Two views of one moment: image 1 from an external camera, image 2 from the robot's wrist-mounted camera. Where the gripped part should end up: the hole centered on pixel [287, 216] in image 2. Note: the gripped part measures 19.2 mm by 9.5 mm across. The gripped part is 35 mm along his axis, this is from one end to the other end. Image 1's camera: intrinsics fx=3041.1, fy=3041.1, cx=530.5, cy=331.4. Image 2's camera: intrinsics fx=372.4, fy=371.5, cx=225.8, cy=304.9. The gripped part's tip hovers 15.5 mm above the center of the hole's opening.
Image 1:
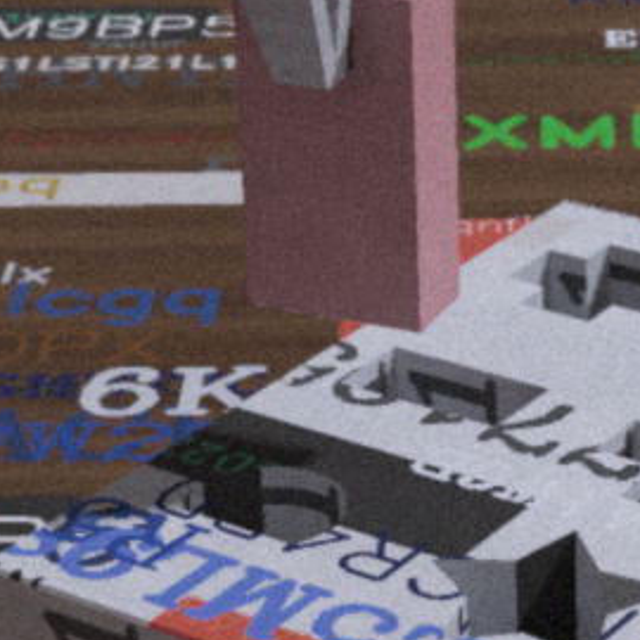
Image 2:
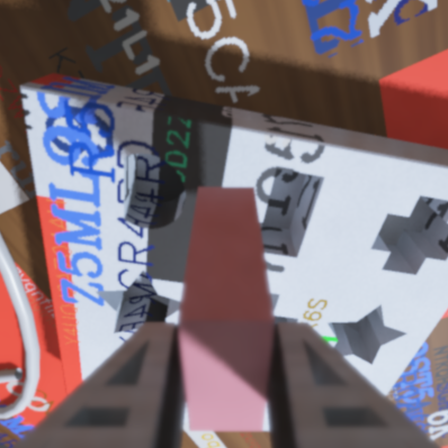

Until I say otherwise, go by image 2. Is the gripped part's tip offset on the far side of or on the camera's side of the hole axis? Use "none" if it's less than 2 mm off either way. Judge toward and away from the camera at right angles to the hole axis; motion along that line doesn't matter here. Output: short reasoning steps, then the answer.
Image 2: tip at (226, 237), hole at (287, 216)
Image 1: tip at (354, 300), hole at (444, 385)
Let g be the gap along the axis, d the offset away from image 2's camera, and s the offset to the right in image 2
s ≈ -12.9 mm
In image 2 it looks -0.1 mm out along the axis: 0.45 g + 0.88 d + 0.15 s = -0.1
In image 1 it looks 8.9 mm out along the axis: 0.9 g - 0.11 d + 0.43 s = 8.9
Solving: g = 15.3 mm, d = -5.8 mm
Final answer: Camera's side
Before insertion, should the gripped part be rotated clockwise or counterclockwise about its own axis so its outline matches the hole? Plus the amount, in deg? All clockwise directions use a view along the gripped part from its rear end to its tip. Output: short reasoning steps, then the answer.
Across its tip, its midline runs from (200, 237) to (251, 237)
Matched to the hole, that would run from (200, 233) to (251, 240)
So it's rolled about 10° counterclockwise
Final answer: Clockwise, 10°
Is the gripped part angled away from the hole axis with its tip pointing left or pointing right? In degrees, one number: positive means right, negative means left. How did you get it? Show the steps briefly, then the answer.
Tip at (226, 237)
30 mm back along its center line: (226, 353)
If it were straight, that would be at (226, 353)
The difference has a component of 0.0 px right
At about 7.99 px/mm, that's 0.0 / 7.99 = 0.0 mm
Its rear end leans asin(0.0 / 30) = 0° that way
Final answer: 0
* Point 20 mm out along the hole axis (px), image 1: (439, 213)
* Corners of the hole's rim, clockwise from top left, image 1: (339, 382), (395, 346), (549, 389), (495, 427)
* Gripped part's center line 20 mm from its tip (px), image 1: (347, 116)
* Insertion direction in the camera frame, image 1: [0.01, 0.90, 0.43]
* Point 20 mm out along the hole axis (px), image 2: (301, 264)
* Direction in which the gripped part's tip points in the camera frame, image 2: [0.00, -0.63, 0.78]
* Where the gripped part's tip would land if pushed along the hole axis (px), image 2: (226, 203)
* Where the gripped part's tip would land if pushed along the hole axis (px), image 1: (360, 435)
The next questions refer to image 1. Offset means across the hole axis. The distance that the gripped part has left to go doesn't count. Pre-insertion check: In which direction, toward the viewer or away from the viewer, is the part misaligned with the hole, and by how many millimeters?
Toward the viewer, 11.0 mm
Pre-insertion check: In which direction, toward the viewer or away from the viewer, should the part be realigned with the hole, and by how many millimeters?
Away from the viewer, 11.0 mm
